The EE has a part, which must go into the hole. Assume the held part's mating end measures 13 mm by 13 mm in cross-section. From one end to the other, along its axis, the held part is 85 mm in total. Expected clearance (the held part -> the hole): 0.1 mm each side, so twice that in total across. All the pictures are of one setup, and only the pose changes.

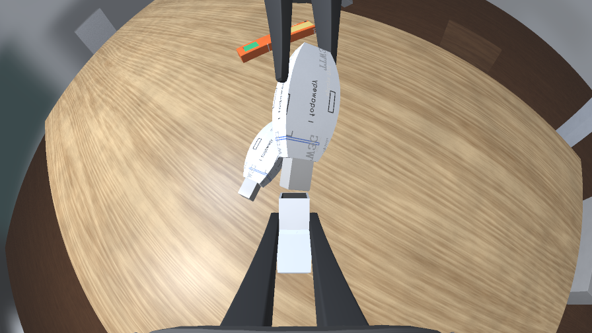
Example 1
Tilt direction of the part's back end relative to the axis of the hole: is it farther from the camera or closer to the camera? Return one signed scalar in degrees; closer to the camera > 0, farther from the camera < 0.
-4
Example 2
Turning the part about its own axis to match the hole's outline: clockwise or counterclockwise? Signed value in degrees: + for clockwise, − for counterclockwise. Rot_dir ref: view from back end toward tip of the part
25
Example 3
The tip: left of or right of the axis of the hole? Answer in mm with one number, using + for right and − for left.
0.0
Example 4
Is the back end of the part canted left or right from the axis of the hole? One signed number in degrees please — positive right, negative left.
8
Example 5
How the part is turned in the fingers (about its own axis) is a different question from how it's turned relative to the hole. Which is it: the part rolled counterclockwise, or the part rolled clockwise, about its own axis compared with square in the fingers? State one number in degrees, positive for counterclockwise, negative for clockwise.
-14

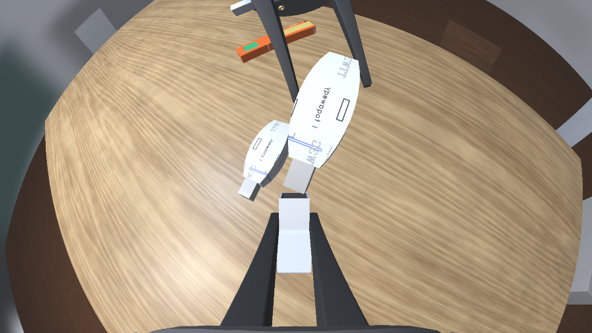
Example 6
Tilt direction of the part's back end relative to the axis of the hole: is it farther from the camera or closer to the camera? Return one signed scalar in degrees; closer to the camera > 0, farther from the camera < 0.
1
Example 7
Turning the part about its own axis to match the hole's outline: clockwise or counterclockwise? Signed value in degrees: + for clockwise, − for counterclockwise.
-11
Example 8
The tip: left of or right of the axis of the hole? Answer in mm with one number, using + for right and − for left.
0.6
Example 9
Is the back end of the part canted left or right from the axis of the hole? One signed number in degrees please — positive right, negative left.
21
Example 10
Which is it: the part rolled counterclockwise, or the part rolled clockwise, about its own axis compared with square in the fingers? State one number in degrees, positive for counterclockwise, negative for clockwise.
2

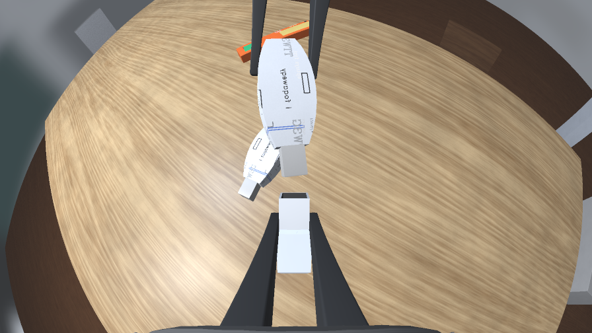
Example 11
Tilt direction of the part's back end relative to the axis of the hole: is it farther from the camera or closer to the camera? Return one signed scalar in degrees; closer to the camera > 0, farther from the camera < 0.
-5
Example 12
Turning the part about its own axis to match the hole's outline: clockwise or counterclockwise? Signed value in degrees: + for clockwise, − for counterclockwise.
10
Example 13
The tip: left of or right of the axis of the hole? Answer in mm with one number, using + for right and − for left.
0.1
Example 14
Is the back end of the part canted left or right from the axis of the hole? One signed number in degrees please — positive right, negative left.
-6
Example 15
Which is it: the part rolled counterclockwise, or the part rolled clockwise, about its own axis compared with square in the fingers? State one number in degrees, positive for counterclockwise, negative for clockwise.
0

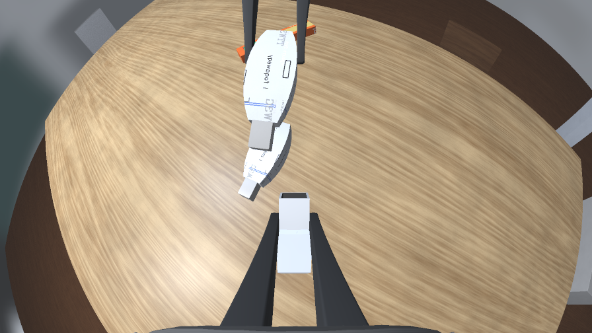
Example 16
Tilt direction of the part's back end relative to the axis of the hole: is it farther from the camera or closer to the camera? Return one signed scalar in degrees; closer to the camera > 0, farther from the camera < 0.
-5
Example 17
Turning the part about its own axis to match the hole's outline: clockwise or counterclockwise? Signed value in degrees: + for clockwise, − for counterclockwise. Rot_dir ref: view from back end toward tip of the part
-2
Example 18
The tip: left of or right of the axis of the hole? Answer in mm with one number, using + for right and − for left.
-20.1
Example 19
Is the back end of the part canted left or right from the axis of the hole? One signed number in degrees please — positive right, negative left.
8
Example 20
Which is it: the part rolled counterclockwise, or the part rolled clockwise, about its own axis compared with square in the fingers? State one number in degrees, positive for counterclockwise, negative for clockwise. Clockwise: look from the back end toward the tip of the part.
0

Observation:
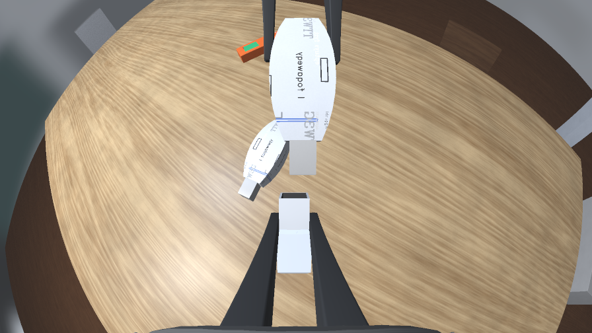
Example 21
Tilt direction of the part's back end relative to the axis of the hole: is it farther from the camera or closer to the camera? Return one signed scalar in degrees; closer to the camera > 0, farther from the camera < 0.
0
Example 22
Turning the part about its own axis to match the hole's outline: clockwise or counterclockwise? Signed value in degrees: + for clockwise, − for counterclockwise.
-2
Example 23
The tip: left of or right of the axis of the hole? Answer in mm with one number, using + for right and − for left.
4.6
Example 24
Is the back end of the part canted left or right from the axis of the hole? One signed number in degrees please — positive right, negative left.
0
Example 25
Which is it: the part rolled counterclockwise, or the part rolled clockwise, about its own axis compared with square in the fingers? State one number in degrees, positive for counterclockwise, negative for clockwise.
-6
